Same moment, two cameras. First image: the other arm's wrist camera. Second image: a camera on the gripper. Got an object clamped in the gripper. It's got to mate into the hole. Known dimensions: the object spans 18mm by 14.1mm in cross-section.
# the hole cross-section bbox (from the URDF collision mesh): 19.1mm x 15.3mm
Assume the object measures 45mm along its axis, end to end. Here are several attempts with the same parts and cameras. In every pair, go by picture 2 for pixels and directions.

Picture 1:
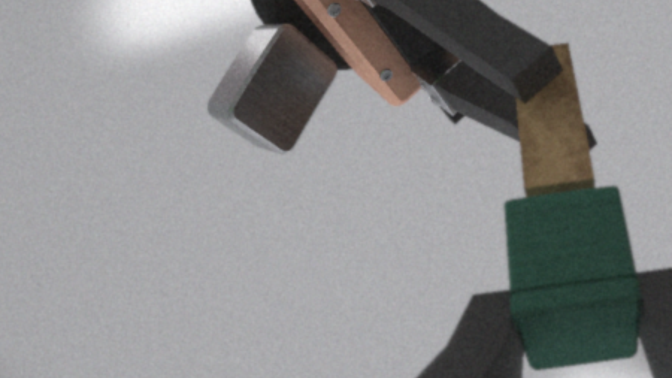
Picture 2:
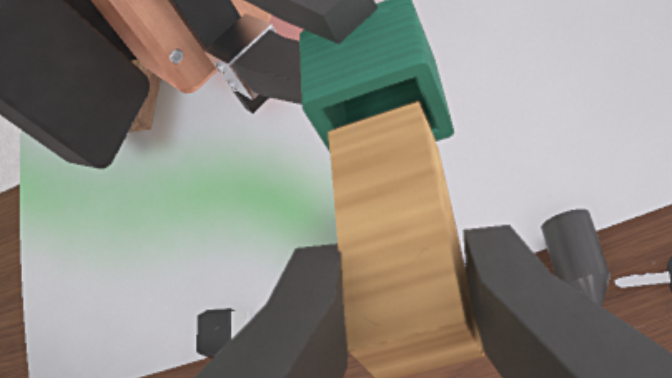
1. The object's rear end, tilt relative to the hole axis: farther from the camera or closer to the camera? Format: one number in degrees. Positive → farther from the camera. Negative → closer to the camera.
0
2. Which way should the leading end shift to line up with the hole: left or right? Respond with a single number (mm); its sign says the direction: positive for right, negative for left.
-0.1
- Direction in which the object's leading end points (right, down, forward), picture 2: [-0.11, -0.80, 0.59]

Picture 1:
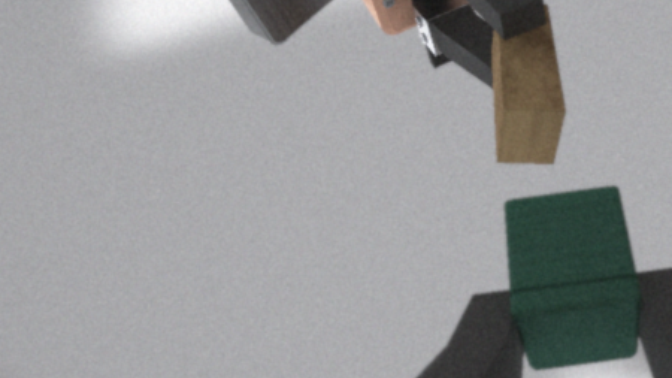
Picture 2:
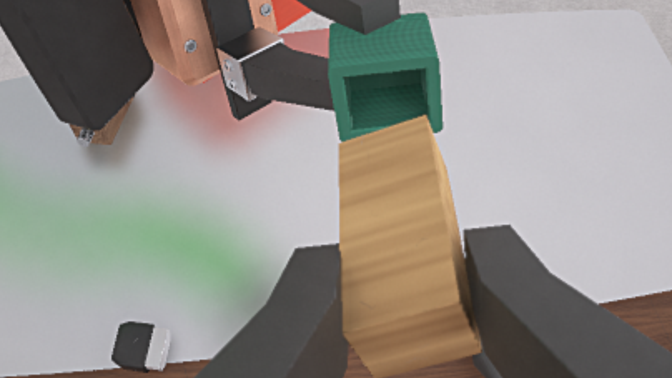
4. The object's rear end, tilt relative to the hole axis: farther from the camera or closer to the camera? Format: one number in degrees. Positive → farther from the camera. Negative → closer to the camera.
0
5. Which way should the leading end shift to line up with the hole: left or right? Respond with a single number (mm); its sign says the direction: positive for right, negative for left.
0.0
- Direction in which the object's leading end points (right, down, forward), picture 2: [-0.06, -0.69, 0.72]

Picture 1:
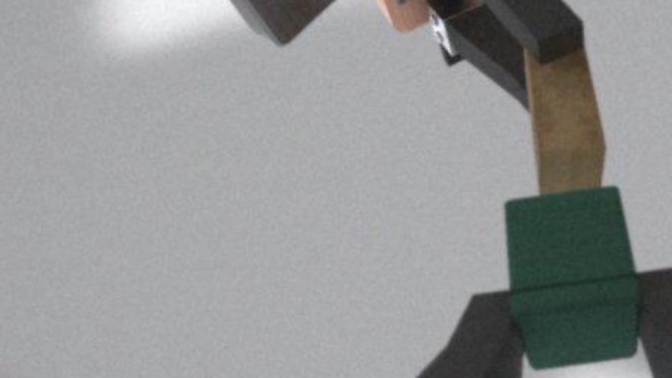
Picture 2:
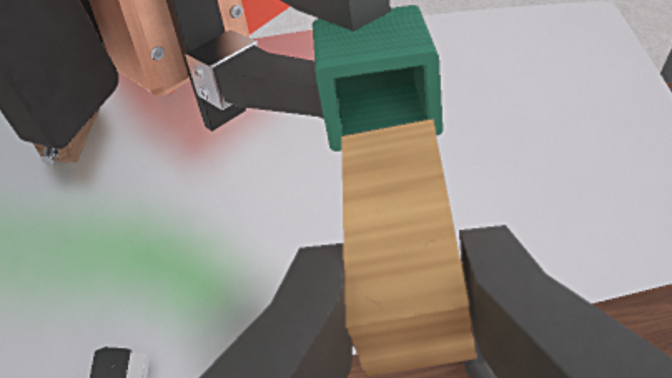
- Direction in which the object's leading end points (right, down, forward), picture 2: [-0.06, -0.69, 0.72]

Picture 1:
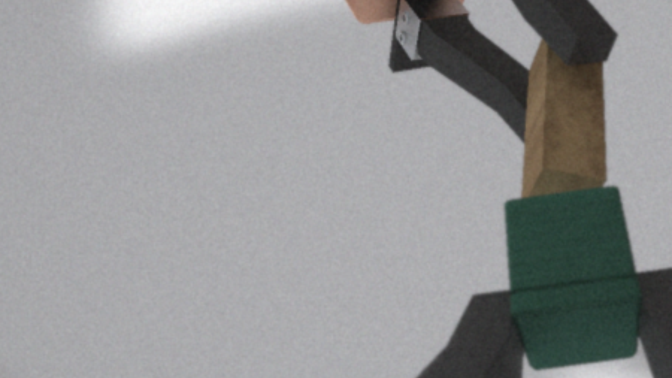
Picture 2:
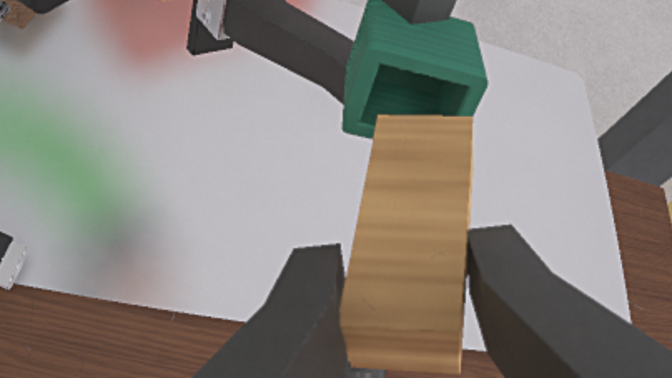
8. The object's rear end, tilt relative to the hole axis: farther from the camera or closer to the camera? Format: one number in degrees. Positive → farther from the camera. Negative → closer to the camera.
5
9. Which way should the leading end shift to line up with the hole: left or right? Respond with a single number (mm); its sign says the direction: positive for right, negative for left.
-2.1
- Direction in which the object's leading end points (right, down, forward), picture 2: [0.13, -0.78, 0.61]

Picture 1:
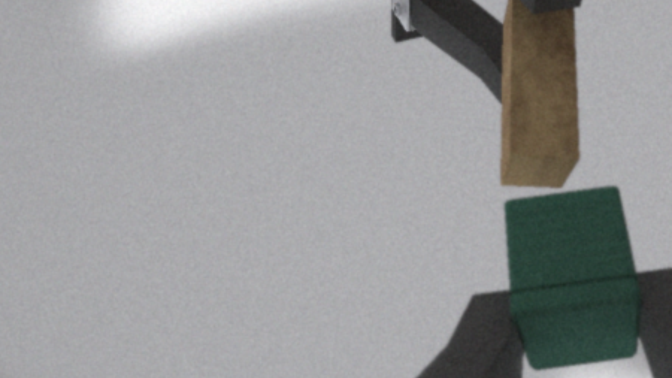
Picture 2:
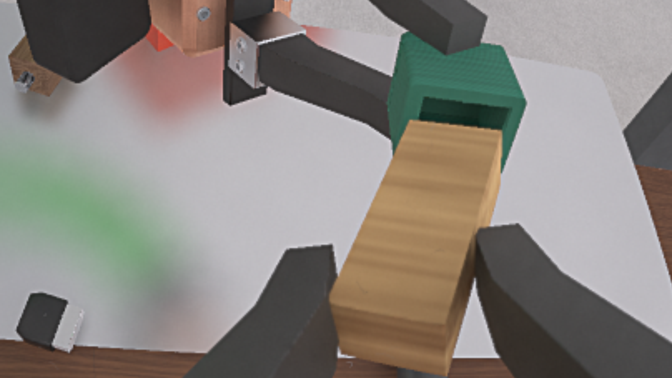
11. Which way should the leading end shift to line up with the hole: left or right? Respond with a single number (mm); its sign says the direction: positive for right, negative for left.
1.6
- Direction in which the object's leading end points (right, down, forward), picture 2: [0.30, -0.70, 0.65]
